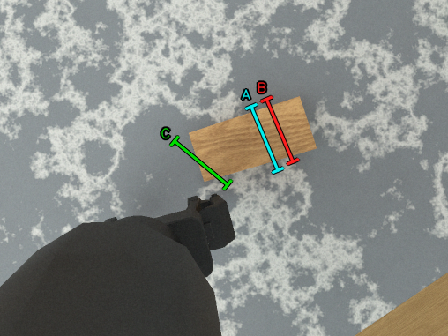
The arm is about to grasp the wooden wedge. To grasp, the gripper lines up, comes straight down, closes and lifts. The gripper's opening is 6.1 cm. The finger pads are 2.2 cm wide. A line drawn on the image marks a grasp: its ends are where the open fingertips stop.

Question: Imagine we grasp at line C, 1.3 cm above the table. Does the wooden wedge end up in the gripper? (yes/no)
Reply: no
